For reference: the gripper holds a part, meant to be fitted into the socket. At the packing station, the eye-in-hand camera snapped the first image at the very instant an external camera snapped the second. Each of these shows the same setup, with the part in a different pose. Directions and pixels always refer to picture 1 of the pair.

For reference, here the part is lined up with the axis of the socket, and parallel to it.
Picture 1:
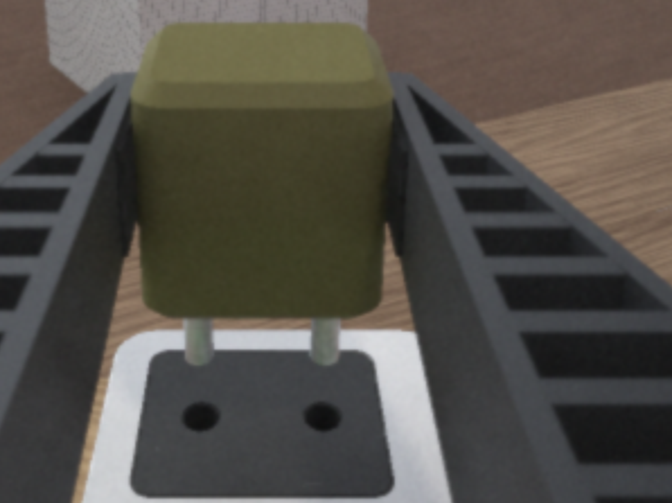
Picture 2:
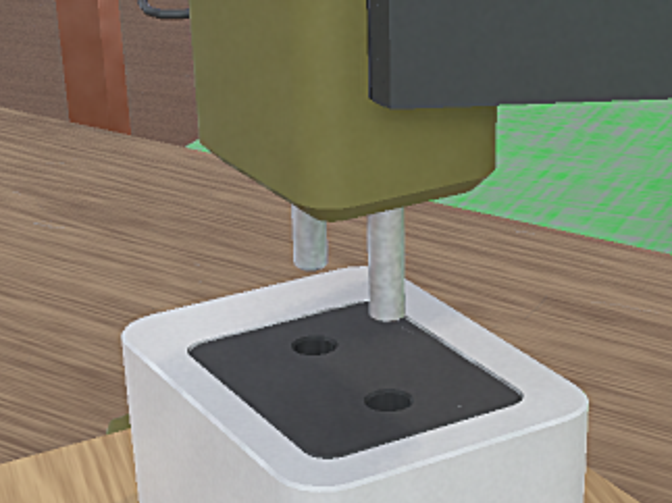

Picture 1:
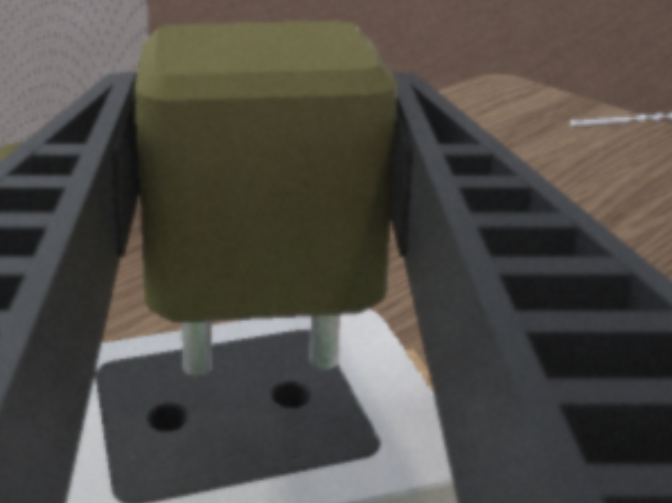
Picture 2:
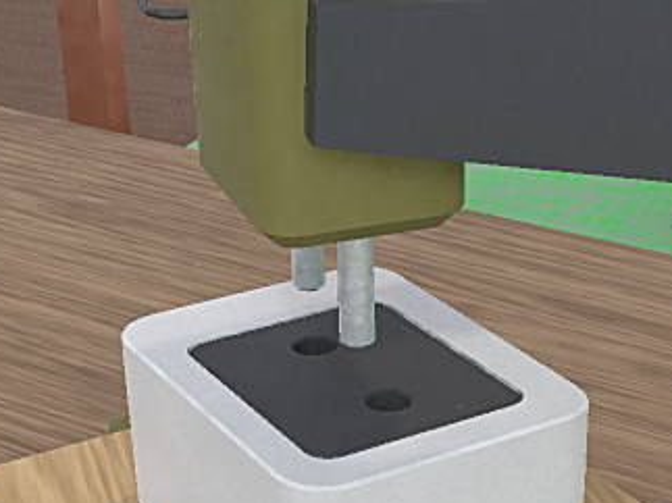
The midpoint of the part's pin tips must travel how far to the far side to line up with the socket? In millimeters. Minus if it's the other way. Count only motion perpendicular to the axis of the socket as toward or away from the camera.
-0.9
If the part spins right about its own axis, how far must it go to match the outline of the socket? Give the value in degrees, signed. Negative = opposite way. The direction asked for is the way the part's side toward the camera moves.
10
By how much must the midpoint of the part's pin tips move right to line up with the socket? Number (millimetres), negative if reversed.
-4.6
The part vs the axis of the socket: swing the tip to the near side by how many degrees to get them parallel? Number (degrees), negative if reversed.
0
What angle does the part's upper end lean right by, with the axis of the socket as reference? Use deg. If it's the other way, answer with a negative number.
0

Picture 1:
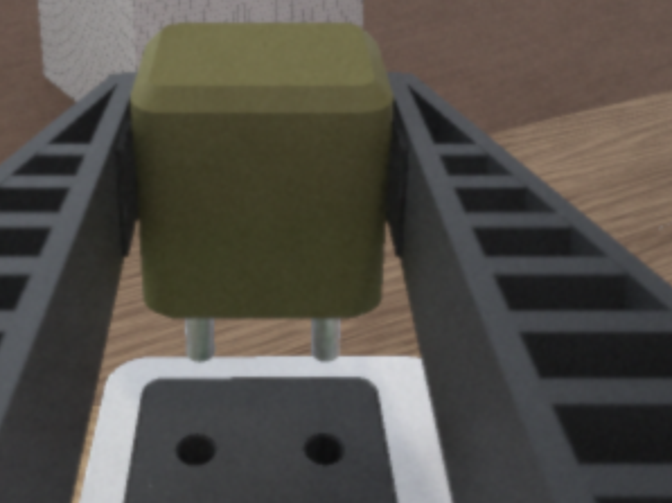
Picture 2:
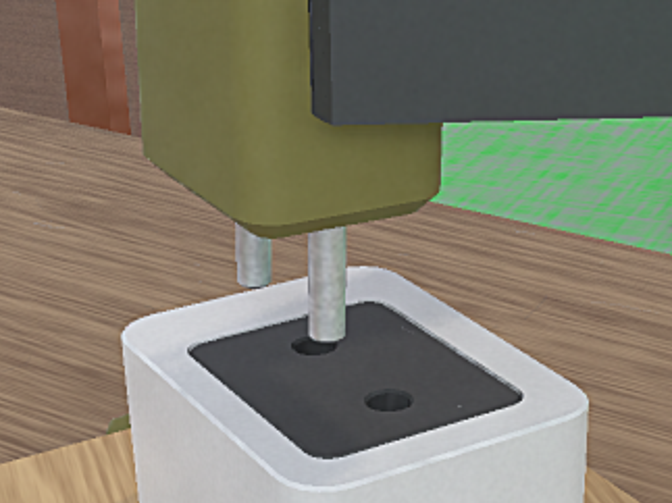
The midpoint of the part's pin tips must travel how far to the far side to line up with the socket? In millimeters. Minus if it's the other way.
-8.1
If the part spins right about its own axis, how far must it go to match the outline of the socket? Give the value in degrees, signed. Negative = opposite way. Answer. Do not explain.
0
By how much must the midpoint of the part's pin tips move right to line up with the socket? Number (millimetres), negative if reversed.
-0.4
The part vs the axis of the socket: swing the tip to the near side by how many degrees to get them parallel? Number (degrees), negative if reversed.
2
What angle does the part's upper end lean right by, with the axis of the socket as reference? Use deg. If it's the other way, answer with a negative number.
0

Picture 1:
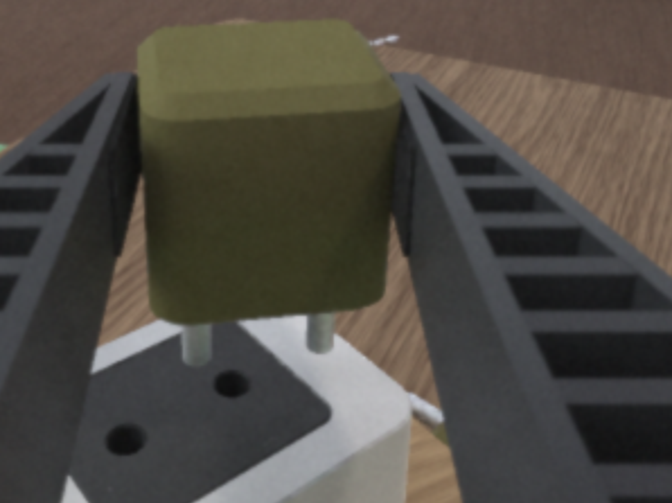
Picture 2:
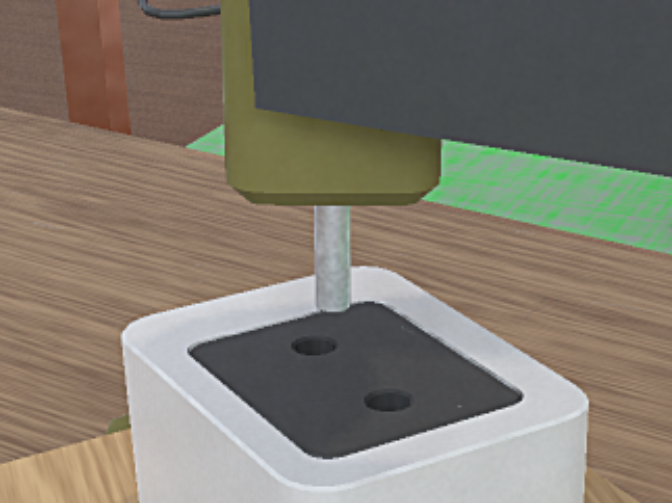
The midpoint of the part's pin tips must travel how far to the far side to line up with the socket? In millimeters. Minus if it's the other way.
-3.1
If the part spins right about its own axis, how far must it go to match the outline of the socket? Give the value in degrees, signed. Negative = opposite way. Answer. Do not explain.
28
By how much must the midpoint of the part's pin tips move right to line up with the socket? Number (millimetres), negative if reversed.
-12.0
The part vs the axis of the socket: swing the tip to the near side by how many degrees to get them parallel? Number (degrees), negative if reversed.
2
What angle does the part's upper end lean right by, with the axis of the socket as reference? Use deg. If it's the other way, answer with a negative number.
0

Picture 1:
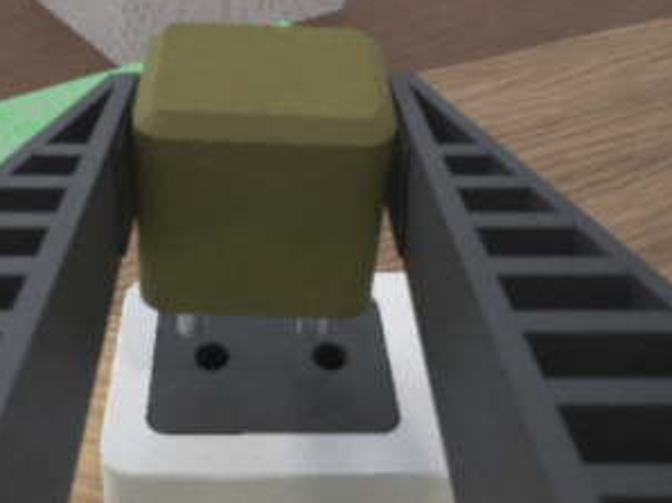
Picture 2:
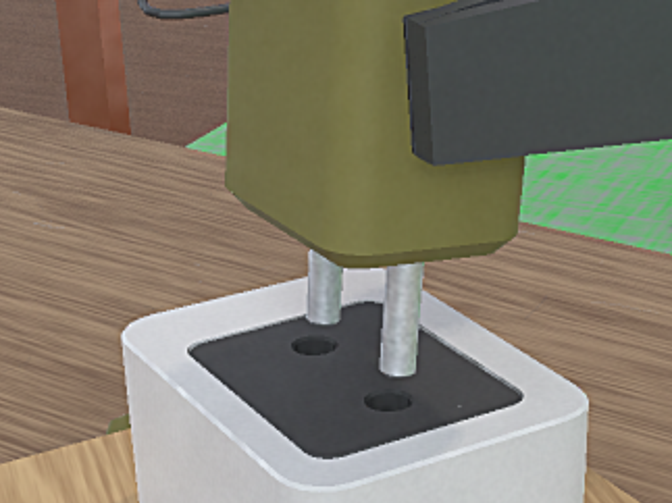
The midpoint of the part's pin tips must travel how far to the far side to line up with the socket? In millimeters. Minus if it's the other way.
-0.4
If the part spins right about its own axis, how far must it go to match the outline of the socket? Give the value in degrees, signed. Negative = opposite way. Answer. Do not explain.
1
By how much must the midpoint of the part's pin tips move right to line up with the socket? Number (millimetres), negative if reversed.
3.3
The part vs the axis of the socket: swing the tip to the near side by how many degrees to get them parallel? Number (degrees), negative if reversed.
6
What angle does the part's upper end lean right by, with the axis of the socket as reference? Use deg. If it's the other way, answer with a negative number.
2

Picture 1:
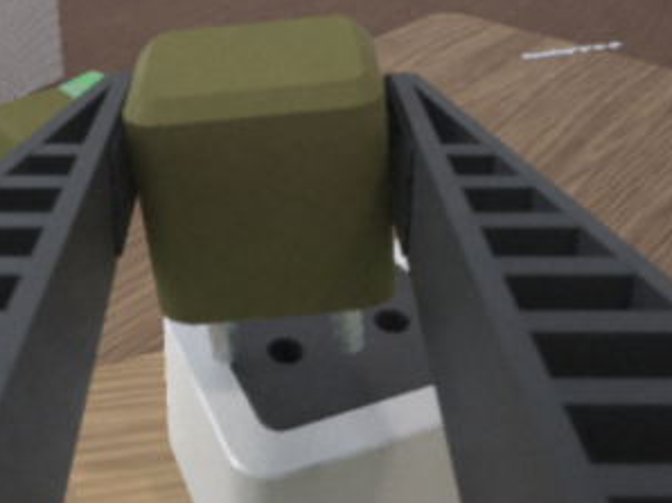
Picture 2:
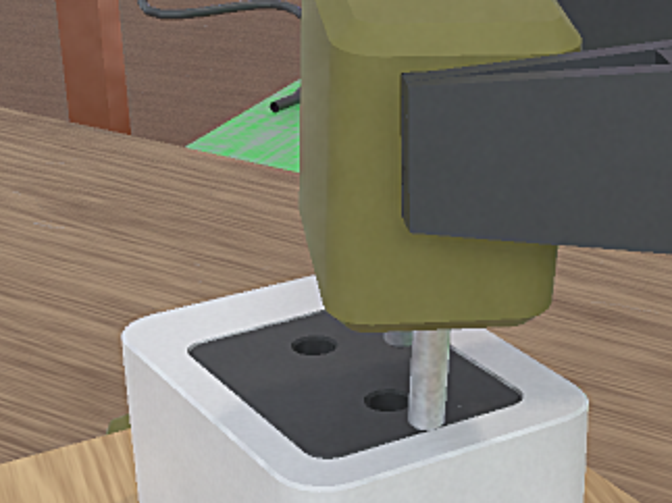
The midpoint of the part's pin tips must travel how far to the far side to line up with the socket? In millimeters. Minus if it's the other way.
7.2
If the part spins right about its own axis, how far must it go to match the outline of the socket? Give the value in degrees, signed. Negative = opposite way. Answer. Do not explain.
22
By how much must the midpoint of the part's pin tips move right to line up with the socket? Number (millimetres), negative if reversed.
8.2
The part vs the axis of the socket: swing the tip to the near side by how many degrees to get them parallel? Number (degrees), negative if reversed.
3
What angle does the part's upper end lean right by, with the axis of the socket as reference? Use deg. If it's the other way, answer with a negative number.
-6
